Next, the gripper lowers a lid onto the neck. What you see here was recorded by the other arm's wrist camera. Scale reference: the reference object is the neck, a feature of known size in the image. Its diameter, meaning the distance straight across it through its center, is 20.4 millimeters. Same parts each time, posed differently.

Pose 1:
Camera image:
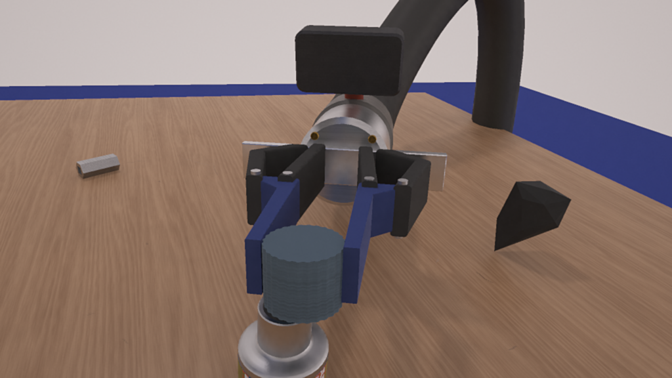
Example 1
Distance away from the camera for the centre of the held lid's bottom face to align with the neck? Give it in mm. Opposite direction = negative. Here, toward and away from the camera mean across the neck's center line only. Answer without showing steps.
5.7

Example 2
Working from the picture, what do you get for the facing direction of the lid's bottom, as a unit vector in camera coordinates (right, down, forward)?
[-0.03, 0.94, 0.34]

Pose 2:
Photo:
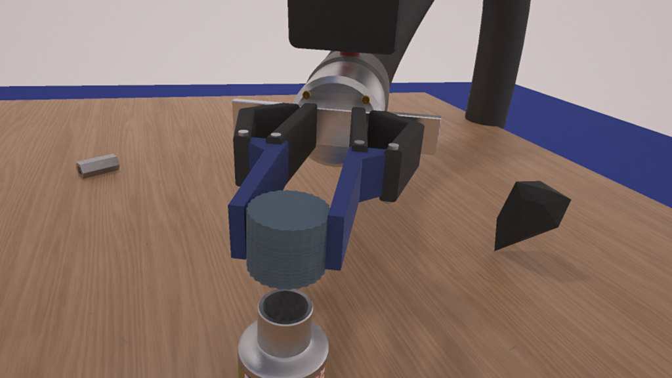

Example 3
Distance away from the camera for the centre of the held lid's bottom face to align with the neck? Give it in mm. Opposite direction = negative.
-0.3

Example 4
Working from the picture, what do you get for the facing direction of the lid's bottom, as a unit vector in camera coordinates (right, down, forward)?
[-0.09, 0.90, 0.43]

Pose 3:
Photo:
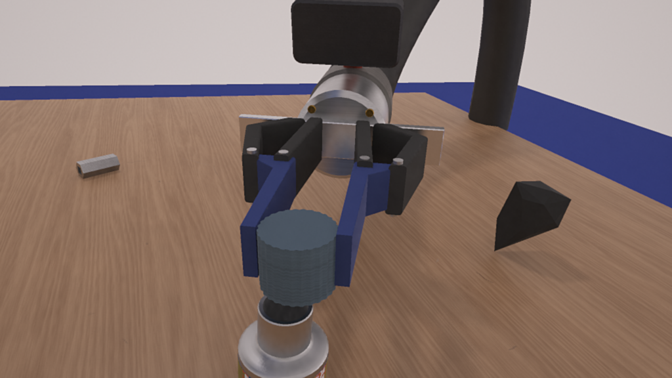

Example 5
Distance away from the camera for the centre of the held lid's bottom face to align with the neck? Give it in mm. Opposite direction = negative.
-1.5

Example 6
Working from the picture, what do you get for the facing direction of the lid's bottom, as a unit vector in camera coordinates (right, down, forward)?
[-0.03, 0.90, 0.43]

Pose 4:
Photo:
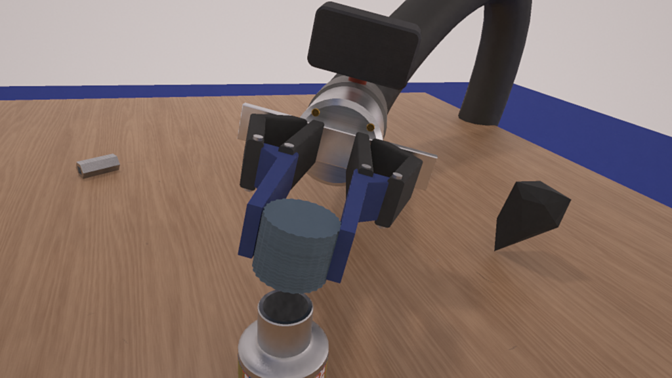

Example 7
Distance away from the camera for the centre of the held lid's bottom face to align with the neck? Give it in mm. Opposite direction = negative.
-5.0

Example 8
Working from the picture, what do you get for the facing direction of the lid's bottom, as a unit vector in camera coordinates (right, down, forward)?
[-0.24, 0.89, 0.38]

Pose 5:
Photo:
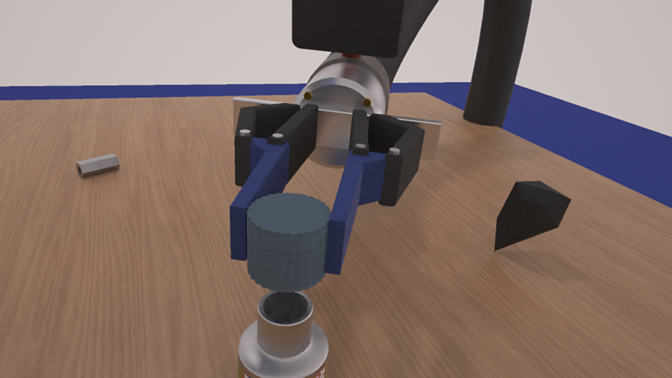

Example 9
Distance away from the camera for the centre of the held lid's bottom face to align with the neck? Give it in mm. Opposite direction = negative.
0.0

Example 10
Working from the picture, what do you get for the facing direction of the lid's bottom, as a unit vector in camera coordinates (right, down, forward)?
[-0.08, 0.90, 0.44]

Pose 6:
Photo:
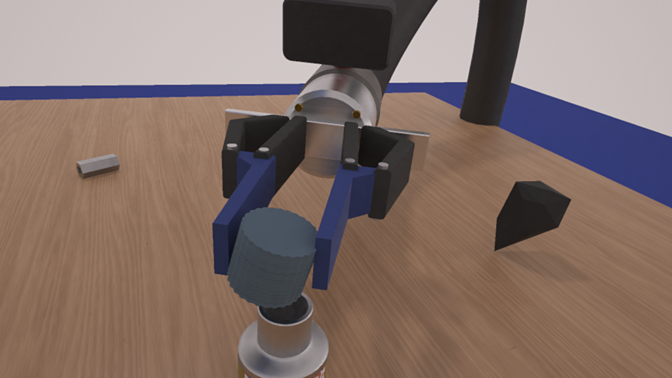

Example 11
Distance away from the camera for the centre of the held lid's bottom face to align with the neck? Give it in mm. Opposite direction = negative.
-2.3

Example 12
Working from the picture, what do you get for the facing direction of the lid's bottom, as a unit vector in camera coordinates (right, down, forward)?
[-0.32, 0.84, 0.44]

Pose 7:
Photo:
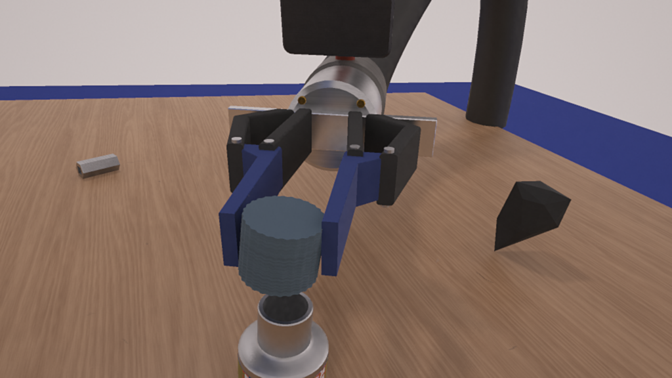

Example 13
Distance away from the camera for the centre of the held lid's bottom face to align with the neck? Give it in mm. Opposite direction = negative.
0.2

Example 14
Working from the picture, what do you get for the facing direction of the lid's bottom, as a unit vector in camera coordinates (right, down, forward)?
[-0.16, 0.88, 0.44]
